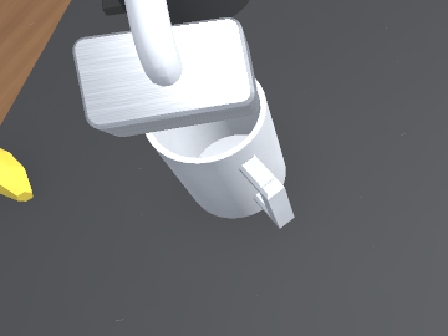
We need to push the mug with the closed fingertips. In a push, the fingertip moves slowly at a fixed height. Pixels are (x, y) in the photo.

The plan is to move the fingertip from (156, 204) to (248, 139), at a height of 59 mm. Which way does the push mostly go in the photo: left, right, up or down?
right

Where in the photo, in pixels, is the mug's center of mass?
(231, 156)

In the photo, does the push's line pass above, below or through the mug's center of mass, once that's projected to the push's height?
Below it

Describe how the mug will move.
It slides, and turns counterclockwise by about 45° (seen from above).
